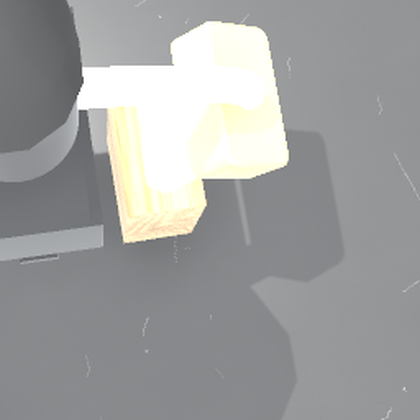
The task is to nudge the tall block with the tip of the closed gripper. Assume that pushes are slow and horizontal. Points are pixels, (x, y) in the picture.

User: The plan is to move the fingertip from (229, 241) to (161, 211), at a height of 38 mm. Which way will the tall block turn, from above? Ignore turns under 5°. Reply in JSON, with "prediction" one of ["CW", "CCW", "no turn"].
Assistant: {"prediction": "CW"}
